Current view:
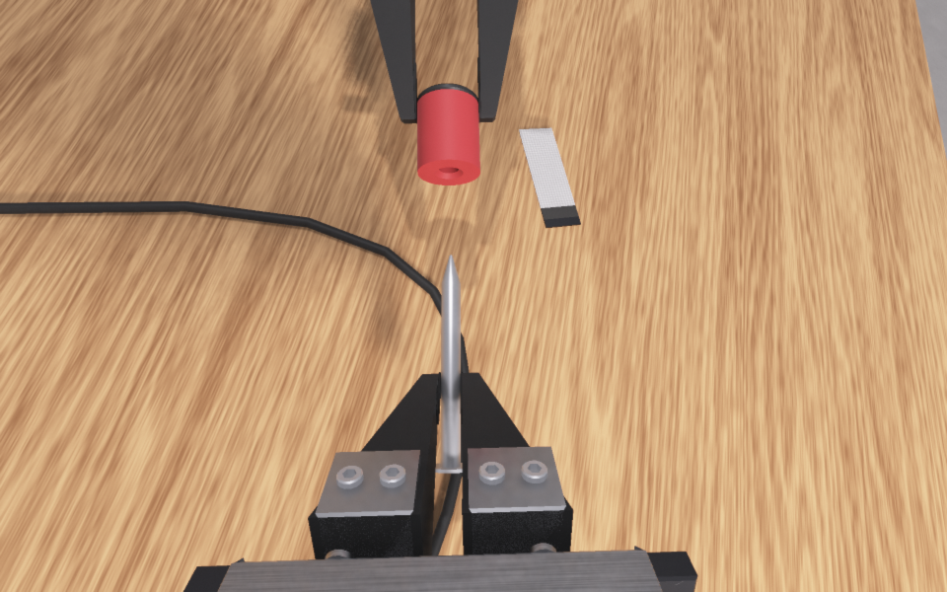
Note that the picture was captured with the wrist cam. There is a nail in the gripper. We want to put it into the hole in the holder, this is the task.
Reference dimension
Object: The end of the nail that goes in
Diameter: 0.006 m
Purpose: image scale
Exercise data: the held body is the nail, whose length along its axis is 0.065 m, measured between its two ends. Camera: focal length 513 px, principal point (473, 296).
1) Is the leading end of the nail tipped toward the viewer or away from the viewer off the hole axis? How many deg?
1 degree toward
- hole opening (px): (449, 173)
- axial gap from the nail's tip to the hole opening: 26.8 mm
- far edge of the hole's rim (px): (449, 177)

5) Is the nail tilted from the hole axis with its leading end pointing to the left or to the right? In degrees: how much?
1 degree right

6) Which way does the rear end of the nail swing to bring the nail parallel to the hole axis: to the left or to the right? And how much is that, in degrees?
1 degree right
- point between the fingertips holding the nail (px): (450, 379)
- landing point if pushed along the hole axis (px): (449, 175)
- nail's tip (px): (450, 255)
